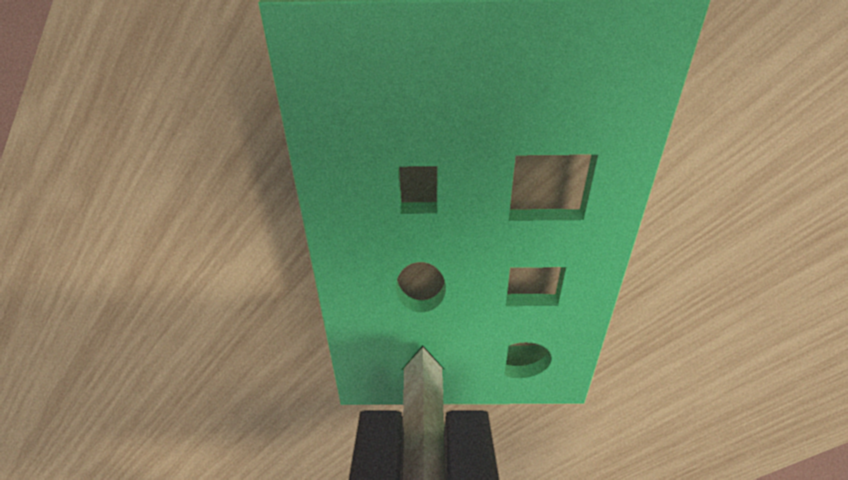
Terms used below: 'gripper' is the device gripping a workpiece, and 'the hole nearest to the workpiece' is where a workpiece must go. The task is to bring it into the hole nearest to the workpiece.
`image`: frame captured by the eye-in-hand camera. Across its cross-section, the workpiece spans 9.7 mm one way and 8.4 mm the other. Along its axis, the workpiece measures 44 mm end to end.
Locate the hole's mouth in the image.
x=422, y=361
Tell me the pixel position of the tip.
x=423, y=359
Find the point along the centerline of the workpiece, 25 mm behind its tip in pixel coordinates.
x=423, y=452
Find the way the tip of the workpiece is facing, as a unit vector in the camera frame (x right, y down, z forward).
[-0.01, -0.64, 0.77]
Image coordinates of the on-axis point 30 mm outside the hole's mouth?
x=422, y=474
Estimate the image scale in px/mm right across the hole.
3.8
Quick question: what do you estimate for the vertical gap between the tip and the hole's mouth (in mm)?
1.8 mm
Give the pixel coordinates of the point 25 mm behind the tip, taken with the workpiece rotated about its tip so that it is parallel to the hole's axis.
x=422, y=452
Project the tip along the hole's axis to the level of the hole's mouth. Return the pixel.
x=423, y=354
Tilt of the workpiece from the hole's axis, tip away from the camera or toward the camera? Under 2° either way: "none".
none
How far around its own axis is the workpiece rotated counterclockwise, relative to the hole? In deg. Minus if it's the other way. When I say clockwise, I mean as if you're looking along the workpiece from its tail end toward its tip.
-1
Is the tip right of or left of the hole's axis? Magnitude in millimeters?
0.0 mm
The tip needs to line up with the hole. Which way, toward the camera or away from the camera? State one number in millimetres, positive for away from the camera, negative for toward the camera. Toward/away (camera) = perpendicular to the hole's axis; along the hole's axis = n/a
3.1
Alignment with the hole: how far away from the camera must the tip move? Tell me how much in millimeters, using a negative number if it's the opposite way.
3.1
